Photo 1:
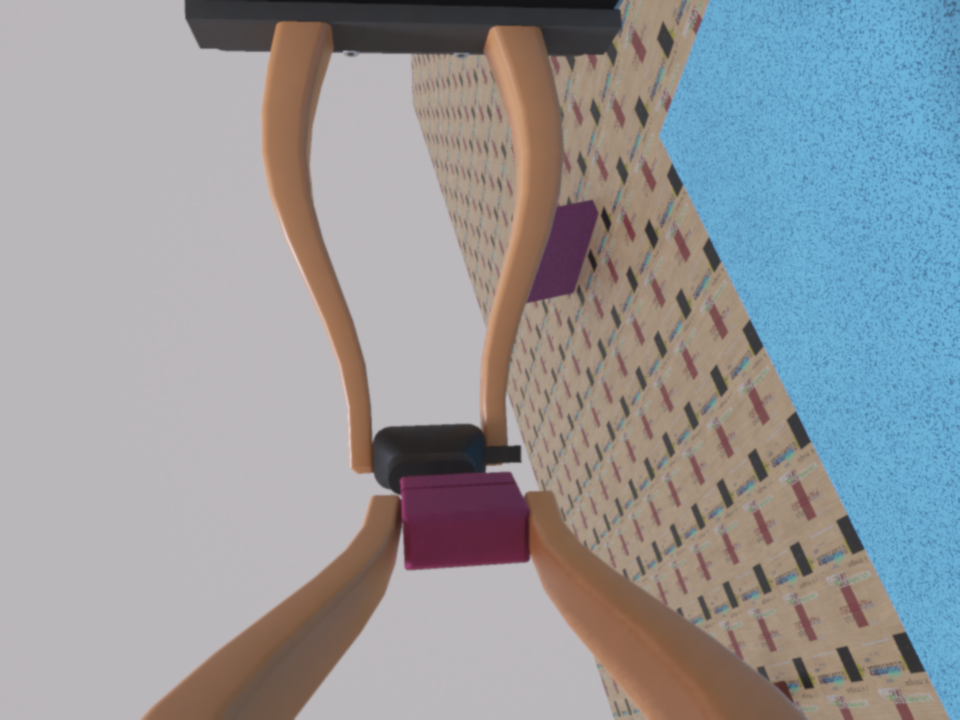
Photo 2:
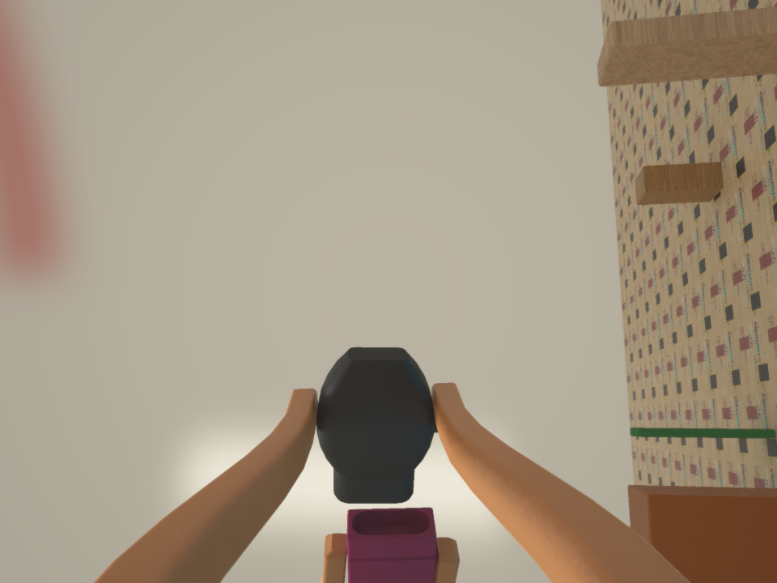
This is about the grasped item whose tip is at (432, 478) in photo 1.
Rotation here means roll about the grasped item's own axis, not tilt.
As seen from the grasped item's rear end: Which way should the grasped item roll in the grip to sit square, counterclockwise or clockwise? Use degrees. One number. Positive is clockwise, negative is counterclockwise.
0

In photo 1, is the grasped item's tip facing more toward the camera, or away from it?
Toward
